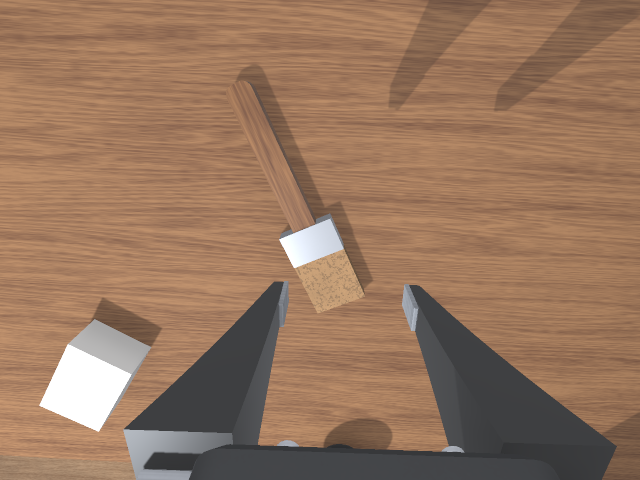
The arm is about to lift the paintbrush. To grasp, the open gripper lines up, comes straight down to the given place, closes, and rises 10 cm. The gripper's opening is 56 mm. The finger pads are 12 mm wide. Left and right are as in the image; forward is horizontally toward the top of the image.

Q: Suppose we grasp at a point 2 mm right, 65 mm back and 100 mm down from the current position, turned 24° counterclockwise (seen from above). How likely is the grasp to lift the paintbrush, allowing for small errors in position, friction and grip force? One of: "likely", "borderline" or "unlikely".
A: likely
